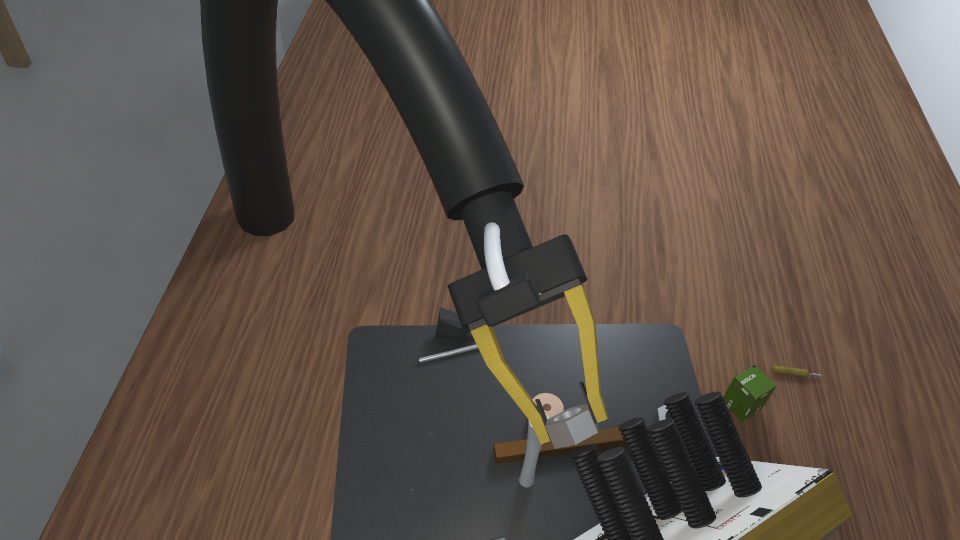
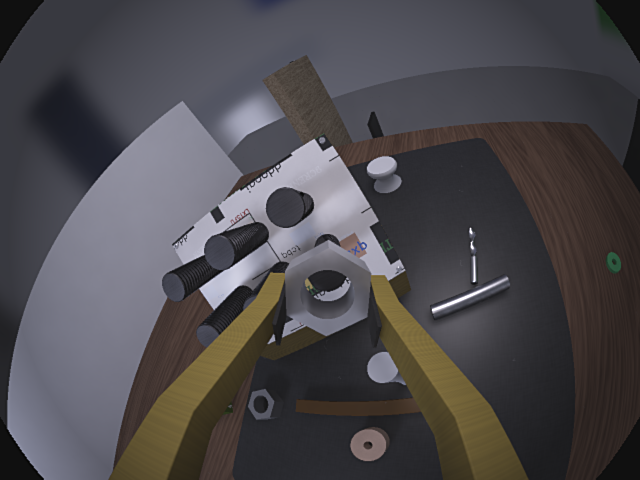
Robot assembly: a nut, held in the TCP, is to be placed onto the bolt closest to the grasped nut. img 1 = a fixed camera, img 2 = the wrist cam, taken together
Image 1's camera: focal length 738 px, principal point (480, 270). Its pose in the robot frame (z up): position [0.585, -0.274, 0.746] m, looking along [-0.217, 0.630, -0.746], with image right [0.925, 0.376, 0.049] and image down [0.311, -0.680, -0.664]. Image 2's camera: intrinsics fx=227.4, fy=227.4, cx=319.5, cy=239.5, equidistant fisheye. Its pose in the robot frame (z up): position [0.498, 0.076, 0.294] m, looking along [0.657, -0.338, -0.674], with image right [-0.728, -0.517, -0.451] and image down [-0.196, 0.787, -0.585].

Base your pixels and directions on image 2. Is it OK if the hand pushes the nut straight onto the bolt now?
Yes. It's lined up and straight, so push it straight on.
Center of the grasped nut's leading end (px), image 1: (577, 437)
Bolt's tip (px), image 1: (582, 449)
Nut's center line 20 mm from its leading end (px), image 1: (567, 415)
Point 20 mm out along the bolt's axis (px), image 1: (573, 427)
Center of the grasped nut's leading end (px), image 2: (327, 280)
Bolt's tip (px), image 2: (327, 274)
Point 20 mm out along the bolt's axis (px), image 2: (327, 286)
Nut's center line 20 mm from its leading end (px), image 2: (327, 295)
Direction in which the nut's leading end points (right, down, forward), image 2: [0.03, -0.17, 0.98]
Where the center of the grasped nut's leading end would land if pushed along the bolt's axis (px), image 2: (327, 273)
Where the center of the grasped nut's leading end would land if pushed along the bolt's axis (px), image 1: (582, 450)

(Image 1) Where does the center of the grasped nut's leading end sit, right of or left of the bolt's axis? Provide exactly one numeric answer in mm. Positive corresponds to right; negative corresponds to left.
-0.3
